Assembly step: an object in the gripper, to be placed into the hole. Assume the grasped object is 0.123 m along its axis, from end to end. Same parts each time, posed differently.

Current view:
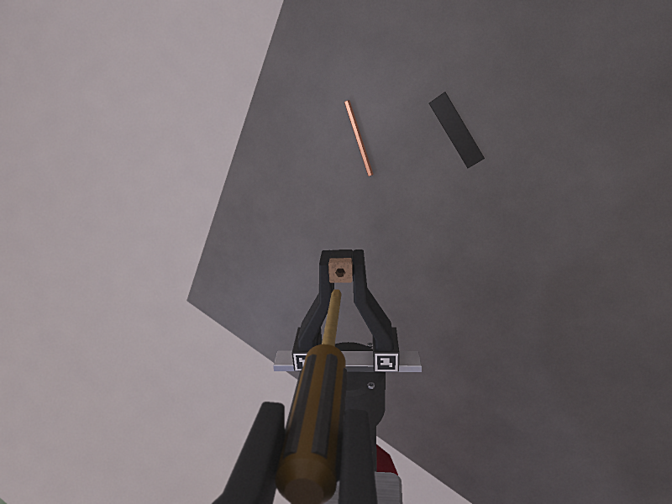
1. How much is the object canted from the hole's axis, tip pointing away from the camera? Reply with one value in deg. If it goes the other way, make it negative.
2
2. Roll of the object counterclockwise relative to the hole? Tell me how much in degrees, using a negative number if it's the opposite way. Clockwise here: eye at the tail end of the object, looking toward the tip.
-5

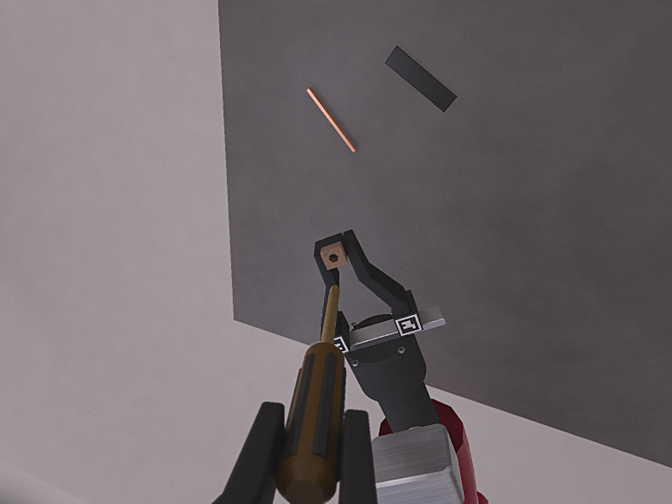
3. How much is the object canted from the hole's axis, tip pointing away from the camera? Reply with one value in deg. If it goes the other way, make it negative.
4

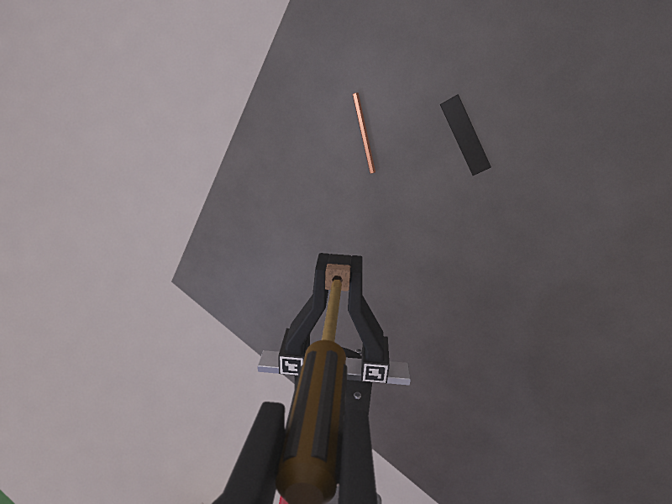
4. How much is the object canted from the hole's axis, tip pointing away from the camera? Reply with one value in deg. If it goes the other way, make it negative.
0
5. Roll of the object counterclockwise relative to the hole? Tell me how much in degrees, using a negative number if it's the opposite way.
0
